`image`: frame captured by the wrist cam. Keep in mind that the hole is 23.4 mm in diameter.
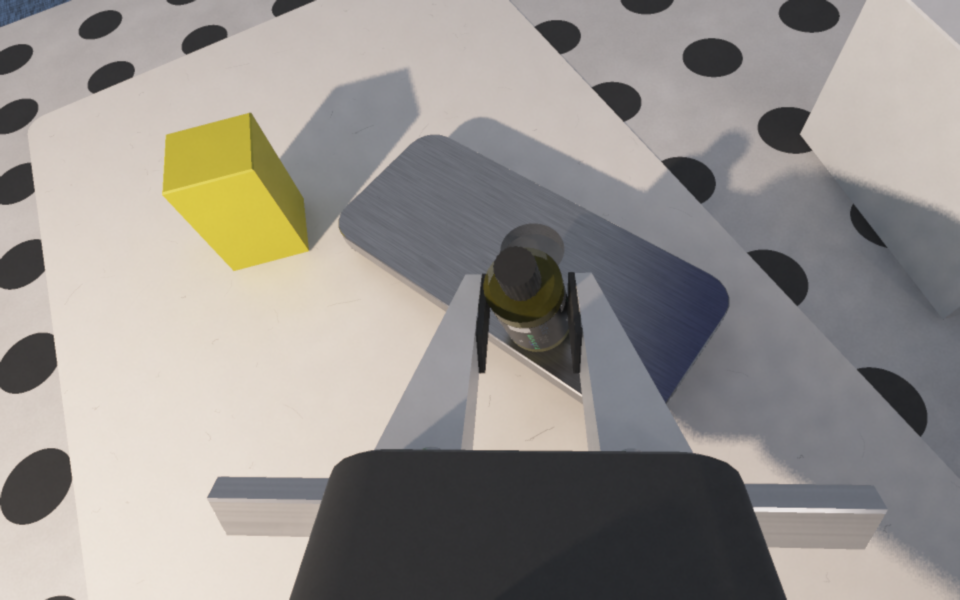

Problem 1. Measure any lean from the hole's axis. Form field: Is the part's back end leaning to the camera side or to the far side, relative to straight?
The back end leans 10° to the camera side.

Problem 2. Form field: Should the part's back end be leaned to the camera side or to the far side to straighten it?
The back end should be leaned 10° to the far side.

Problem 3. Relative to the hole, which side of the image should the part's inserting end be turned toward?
Left

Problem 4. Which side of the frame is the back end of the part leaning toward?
Left

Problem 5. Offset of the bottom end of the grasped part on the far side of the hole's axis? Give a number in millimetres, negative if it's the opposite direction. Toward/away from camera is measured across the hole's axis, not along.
-30.7

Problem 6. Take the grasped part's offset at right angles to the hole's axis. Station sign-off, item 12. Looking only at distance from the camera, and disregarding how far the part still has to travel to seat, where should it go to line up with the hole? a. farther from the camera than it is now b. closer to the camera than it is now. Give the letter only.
a
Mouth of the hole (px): (532, 249)
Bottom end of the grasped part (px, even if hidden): (539, 321)
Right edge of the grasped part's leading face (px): (565, 318)
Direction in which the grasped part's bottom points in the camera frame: [0.22, 0.30, 0.93]
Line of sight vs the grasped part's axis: 17°
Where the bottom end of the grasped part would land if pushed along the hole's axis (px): (539, 324)
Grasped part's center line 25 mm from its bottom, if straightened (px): (536, 283)
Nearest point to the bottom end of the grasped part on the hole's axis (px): (531, 245)
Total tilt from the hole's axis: 12°
